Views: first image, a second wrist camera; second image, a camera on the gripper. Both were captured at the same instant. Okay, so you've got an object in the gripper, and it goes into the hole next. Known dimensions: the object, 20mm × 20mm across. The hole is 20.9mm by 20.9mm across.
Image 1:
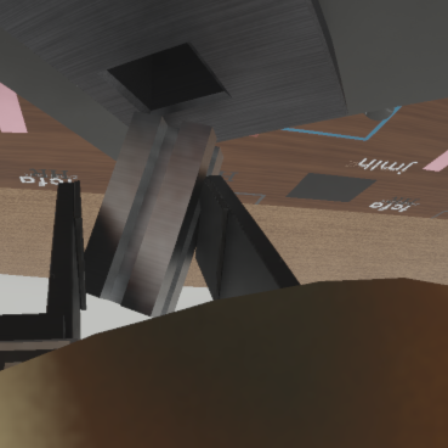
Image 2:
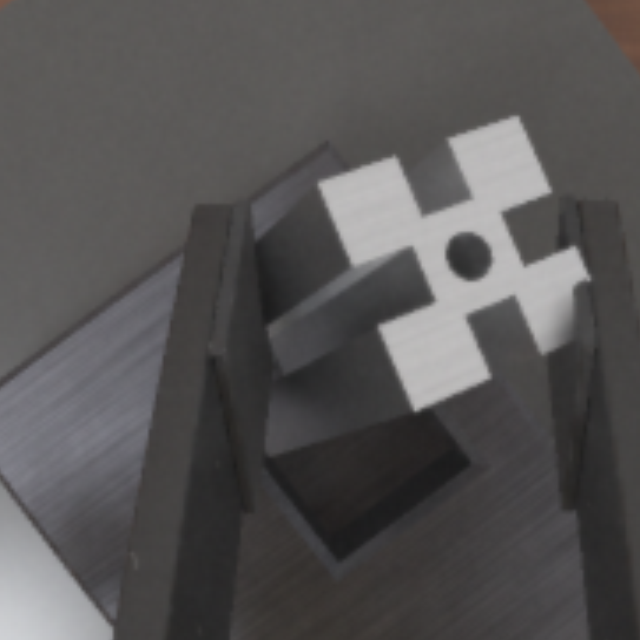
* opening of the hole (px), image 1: [167, 85]

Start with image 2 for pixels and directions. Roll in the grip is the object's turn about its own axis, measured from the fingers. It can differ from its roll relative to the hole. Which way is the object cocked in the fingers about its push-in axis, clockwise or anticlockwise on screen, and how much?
anticlockwise, 24°

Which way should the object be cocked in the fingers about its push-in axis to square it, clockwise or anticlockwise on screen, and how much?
clockwise, 24°

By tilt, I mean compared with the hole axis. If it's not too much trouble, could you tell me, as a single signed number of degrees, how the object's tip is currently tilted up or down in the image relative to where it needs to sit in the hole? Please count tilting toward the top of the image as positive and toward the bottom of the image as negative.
-11°

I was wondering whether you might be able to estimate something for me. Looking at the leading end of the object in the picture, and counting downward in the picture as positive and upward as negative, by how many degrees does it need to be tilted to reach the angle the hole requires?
-11°

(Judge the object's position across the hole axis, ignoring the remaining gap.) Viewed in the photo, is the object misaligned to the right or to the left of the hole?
Left
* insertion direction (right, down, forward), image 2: [-0.13, 0.09, 0.99]

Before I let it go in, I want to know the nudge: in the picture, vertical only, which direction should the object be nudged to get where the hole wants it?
Down
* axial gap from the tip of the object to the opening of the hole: 6.1 mm

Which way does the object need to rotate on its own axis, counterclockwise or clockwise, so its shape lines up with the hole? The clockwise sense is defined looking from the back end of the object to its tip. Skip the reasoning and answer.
counterclockwise
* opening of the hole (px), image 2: [356, 449]
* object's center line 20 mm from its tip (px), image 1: [157, 208]
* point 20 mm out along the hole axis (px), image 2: [368, 469]
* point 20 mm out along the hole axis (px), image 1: [166, 160]
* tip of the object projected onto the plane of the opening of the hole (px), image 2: [309, 344]
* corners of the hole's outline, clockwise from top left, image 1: [105, 74], [186, 47], [224, 96], [150, 115]
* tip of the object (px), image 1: [181, 135]
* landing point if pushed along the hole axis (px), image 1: [181, 114]
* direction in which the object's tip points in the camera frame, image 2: [-0.39, 0.27, 0.88]

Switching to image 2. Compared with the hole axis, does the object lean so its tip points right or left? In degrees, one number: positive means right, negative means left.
-15

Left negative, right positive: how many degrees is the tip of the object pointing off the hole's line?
-15°
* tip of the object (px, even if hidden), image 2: [311, 346]
